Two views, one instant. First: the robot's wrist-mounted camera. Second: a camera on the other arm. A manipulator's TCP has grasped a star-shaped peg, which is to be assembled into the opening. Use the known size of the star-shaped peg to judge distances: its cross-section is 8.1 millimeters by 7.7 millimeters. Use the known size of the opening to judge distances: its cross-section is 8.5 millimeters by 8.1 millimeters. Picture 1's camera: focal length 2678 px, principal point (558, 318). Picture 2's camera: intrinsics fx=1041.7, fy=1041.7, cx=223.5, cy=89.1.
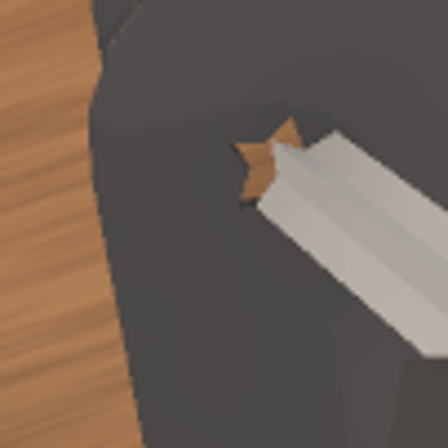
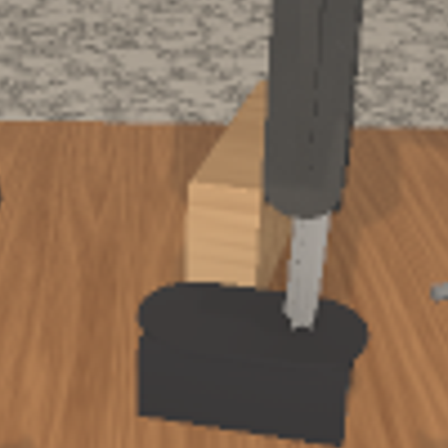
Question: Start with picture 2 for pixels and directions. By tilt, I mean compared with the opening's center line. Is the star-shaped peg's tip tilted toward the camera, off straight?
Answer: No.
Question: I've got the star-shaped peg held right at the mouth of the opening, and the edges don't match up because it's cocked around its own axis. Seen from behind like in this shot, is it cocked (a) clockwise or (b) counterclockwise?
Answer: a
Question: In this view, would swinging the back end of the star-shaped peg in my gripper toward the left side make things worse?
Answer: No
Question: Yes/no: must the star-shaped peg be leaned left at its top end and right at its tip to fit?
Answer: yes
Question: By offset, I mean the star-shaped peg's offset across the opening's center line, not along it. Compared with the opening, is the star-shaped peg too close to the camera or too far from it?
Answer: Too close
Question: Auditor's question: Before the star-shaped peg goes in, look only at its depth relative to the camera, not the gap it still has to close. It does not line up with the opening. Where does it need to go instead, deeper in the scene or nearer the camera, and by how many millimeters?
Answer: Deeper in the scene, 2.2 mm
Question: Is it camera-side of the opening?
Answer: Yes.
